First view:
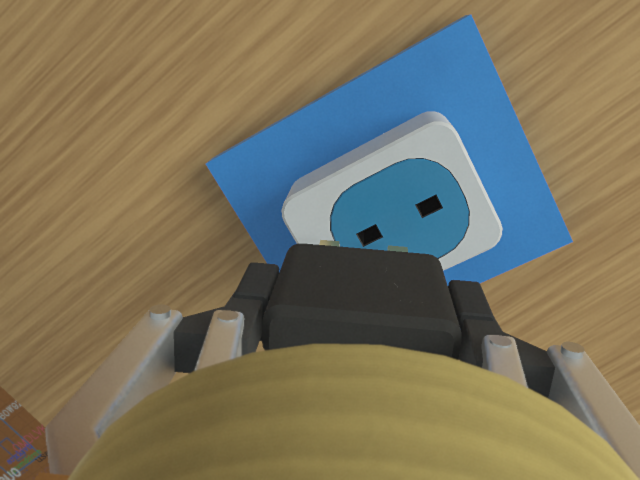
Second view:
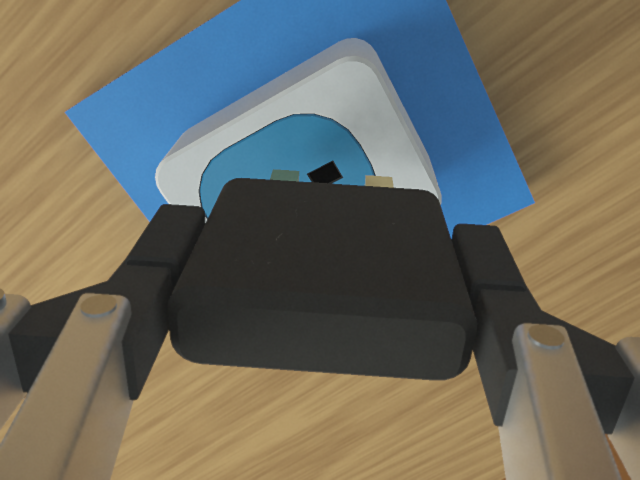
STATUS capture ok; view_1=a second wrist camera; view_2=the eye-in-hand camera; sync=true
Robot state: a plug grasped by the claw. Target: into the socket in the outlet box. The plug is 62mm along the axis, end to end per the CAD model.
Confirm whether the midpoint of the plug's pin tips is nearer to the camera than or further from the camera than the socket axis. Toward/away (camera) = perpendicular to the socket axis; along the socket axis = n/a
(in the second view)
Nearer
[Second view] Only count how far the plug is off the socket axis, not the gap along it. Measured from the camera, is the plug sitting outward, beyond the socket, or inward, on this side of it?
Inward
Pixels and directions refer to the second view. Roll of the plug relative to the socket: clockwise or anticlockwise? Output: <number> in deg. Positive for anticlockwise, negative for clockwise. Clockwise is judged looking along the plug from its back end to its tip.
-32.6
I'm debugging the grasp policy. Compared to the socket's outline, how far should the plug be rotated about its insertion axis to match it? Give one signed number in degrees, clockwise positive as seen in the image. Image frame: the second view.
-32.6°
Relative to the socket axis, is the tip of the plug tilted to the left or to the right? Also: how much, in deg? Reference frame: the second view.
0.0°
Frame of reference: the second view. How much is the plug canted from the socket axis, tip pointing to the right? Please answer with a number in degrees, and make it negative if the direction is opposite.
0.0
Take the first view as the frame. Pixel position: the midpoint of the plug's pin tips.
(363, 248)
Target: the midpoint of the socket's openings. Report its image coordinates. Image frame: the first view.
(398, 221)
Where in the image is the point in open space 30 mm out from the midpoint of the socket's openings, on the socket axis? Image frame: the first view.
(403, 253)
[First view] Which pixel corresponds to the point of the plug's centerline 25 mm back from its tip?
(362, 279)
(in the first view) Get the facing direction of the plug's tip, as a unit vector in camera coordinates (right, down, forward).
[0.08, -0.34, 0.94]
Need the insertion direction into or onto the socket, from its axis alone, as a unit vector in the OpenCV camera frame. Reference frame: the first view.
[0.08, -0.34, 0.94]
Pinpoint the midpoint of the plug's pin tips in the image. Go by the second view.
(332, 180)
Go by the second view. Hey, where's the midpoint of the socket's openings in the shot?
(287, 194)
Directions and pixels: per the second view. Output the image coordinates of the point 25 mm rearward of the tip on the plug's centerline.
(328, 228)
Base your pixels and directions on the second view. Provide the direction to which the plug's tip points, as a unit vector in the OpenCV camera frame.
[0.05, -0.48, 0.88]
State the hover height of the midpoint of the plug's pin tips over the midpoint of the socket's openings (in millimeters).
7.3
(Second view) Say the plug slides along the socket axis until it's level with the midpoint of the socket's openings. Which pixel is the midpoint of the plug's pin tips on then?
(332, 168)
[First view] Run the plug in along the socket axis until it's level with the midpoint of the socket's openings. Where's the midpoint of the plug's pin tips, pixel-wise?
(363, 240)
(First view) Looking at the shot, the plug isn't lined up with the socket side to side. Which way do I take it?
Right
